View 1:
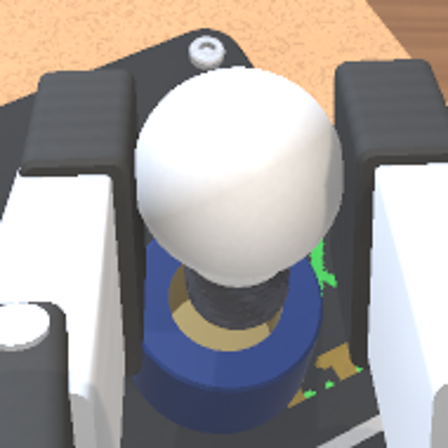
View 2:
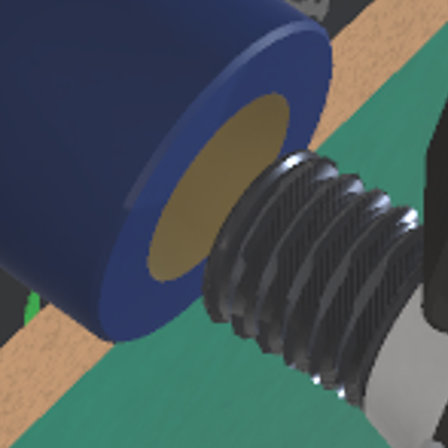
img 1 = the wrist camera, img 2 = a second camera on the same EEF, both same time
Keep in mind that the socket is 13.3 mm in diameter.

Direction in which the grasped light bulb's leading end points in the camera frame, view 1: [0.03, 0.55, 0.84]
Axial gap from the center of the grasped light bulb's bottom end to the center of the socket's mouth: 3 mm
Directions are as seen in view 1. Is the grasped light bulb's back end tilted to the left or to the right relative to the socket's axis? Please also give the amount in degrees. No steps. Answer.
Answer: Left, 4.3°
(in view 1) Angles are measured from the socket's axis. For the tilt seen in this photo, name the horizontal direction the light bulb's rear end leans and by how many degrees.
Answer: Left, 4.3°
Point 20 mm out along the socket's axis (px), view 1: (241, 209)
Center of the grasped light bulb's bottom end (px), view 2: (258, 231)
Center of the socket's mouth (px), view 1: (225, 297)
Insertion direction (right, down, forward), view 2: [-0.81, -0.55, 0.22]
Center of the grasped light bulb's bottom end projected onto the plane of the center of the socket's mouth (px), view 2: (215, 201)
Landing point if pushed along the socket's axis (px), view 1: (234, 297)
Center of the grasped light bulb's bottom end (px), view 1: (236, 283)
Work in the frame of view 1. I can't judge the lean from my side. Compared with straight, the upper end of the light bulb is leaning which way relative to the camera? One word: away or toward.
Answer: toward
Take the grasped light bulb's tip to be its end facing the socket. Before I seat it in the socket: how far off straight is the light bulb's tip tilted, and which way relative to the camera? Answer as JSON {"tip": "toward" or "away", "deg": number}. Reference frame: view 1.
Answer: {"tip": "away", "deg": 3.0}
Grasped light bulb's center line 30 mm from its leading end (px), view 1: (238, 146)
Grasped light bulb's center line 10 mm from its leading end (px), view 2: (396, 315)
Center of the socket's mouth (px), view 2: (220, 188)
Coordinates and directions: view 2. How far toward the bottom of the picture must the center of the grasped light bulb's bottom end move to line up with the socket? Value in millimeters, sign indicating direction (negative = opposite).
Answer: -1
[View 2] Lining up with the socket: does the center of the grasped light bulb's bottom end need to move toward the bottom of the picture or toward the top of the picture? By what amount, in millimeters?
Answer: Up, 1 mm
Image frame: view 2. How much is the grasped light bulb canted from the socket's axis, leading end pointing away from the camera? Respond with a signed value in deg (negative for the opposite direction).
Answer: 4.2
